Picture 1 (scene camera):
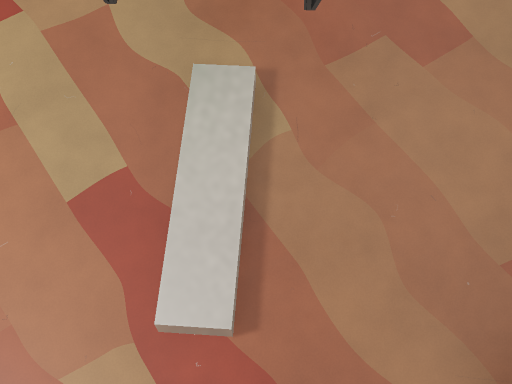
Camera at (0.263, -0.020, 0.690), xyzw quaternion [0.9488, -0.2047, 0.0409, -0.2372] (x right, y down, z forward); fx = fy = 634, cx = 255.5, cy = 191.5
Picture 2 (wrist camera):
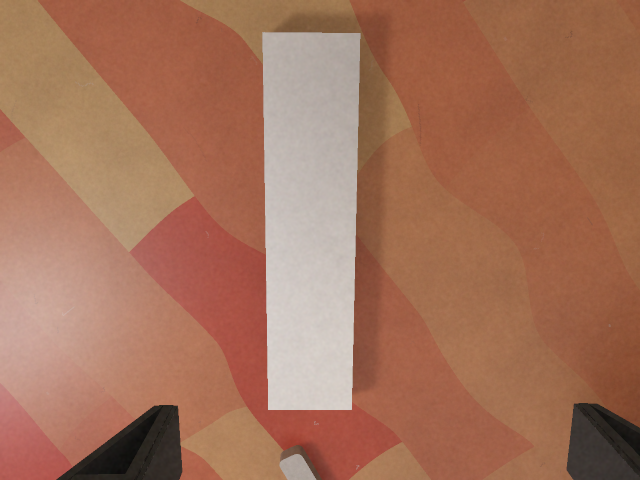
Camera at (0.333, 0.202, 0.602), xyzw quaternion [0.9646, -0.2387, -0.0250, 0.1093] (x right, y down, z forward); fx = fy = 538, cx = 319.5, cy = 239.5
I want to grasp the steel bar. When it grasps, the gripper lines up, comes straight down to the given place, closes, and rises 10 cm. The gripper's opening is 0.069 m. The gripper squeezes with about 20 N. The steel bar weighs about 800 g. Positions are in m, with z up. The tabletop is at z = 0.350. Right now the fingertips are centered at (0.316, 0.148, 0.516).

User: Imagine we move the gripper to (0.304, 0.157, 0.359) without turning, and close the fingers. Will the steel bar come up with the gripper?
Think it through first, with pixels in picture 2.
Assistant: Open fingertips: (234, 236) and (383, 235)
Their height above the table: 0.009 m
Way in: clear.
The fingers overlap it by 0.006 m from their tips.
Width at the pads: 0.040 m
Once gripped, the pads press on it head-on.
Weight: about 800 g
Center of mass: (310, 232), 0.001 m horizontally from the middle of where it's gripped
The pads can hold that.
Answer: Yes

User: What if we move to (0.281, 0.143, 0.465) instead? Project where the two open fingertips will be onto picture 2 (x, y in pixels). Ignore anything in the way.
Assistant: (128, 398) and (376, 397)

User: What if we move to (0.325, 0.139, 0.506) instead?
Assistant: (256, 428) and (605, 426)

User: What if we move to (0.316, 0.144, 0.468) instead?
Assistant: (233, 343) and (491, 342)

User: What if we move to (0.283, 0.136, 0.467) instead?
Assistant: (145, 418) and (393, 417)

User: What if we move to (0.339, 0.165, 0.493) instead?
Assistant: (263, 263) and (592, 262)
